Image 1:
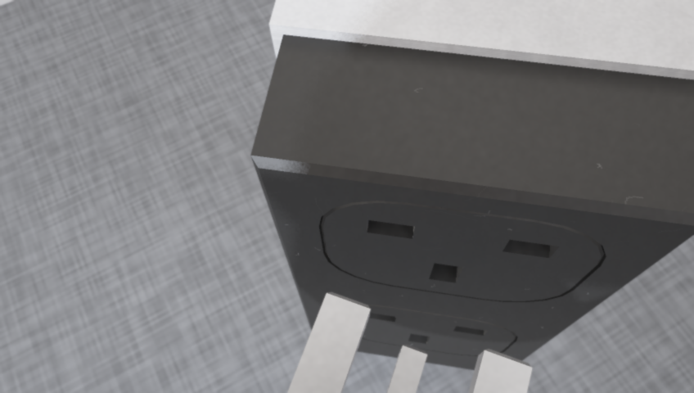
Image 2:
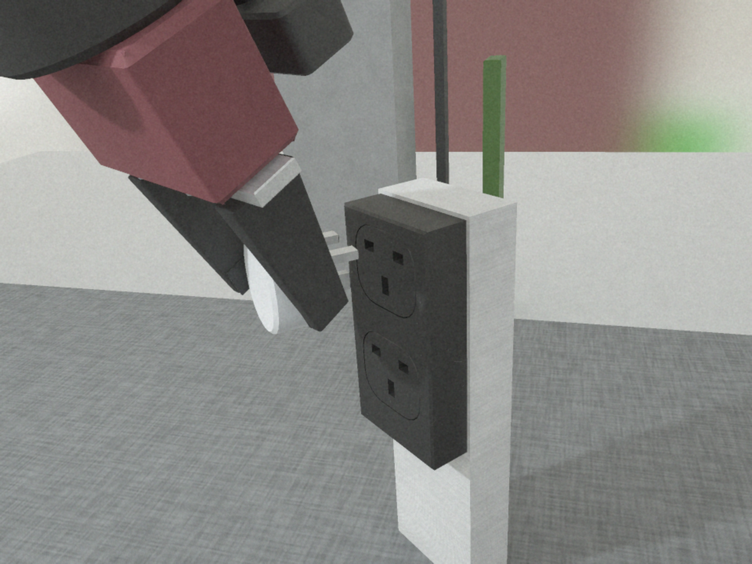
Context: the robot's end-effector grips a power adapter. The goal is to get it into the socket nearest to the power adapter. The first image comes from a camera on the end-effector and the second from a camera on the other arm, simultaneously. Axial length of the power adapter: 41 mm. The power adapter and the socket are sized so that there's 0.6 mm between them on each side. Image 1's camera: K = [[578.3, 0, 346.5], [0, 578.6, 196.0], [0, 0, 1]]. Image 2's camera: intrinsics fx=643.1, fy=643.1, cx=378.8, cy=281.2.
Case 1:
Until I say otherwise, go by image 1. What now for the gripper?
Swing the power adapter's rear end 11 deg to the right, pivoting on its leading end. Move the power adapter 4 mm to the right and 7 mm away from the viewer. Then slide it straight in.
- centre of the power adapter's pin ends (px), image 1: [418, 342]
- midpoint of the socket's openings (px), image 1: [451, 259]
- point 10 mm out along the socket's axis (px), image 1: [446, 316]
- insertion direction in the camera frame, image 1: [0.16, -0.89, 0.43]
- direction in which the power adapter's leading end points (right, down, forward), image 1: [0.35, -0.85, 0.40]
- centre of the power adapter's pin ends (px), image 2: [347, 263]
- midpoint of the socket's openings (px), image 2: [384, 271]
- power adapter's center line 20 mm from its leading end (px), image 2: [305, 273]
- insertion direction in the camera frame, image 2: [0.80, -0.28, 0.53]
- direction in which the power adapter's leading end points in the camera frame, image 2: [0.90, -0.22, 0.37]
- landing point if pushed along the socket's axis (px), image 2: [377, 254]
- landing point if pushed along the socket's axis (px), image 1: [429, 241]
